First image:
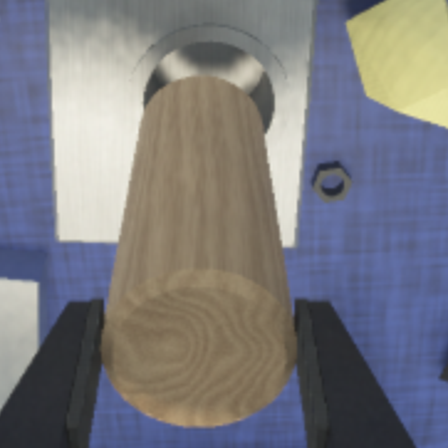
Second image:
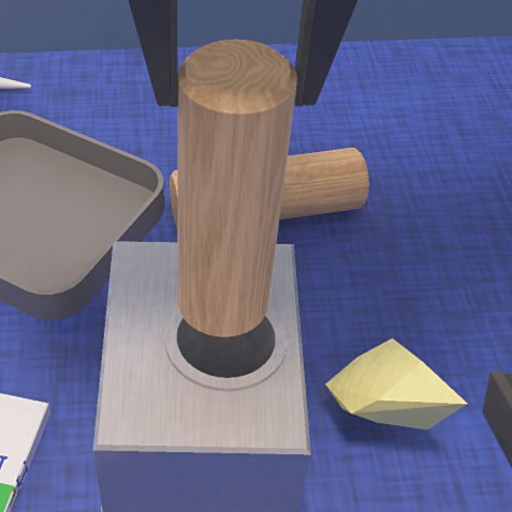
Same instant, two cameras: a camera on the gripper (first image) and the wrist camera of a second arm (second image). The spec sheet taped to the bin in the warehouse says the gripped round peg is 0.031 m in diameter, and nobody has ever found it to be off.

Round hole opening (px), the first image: x=208, y=104
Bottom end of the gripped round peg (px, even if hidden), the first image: x=201, y=131
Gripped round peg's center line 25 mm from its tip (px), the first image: x=200, y=172
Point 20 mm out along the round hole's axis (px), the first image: x=209, y=132
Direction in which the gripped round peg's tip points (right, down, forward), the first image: [0.00, -0.48, 0.88]
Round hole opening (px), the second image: x=225, y=337
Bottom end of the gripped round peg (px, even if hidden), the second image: x=222, y=304
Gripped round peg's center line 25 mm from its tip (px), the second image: x=225, y=255
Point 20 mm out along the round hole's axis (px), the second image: x=228, y=302
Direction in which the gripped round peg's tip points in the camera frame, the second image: [0.00, 0.62, 0.78]
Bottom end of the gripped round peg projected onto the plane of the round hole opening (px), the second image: x=220, y=337
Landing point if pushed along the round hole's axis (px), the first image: x=201, y=105
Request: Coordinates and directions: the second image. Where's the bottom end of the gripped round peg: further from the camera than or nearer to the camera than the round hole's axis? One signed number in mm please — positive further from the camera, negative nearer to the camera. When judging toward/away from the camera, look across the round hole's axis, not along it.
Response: -0.4
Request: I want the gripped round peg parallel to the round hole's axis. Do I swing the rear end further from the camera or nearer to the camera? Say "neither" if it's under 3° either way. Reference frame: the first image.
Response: neither
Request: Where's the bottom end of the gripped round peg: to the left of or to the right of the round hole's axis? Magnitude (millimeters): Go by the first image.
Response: Left, 1.9 mm
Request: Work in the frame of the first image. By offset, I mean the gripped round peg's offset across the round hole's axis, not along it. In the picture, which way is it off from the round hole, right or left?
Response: left
